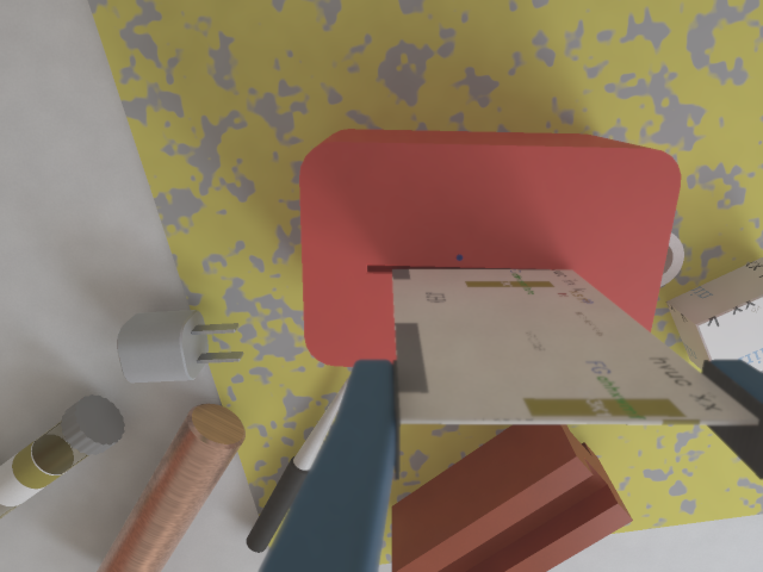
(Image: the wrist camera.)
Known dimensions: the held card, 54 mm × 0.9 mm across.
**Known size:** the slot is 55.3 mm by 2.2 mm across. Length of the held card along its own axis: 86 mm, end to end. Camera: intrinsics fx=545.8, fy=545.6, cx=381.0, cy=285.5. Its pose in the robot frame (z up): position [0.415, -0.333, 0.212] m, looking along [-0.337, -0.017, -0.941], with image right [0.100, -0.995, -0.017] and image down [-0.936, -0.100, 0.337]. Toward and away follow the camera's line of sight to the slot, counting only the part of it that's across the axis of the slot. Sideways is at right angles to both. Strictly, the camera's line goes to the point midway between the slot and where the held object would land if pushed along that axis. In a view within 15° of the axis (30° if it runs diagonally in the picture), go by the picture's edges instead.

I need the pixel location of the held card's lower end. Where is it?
[481, 270]

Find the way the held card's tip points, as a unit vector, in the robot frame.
[-0.05, 0.01, -1.00]

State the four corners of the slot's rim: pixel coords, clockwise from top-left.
[367, 265], [550, 269], [549, 276], [367, 272]

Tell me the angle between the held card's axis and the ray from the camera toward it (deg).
18

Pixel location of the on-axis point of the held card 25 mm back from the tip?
[498, 296]

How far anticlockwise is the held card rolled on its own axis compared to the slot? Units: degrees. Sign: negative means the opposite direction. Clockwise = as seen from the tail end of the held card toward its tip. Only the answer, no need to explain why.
1

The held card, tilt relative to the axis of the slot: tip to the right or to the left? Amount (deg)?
2° left

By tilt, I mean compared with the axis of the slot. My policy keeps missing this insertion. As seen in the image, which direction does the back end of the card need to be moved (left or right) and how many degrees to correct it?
Left, 2 degrees

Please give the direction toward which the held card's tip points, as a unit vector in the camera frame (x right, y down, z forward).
[0.01, -0.29, 0.96]

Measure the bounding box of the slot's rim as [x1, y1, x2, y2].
[367, 265, 550, 276]

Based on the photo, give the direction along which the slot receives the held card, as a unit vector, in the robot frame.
[0.00, 0.00, -1.00]

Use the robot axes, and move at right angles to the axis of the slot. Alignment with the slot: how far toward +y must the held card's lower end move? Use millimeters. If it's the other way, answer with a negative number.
7

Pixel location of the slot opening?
[458, 271]

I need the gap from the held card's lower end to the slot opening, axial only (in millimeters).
0

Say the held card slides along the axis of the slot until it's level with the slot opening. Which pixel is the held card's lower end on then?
[481, 270]

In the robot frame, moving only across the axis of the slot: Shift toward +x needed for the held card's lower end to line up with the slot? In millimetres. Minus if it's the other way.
-1

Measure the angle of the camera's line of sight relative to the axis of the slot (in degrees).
19

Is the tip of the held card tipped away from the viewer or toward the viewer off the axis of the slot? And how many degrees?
2° away
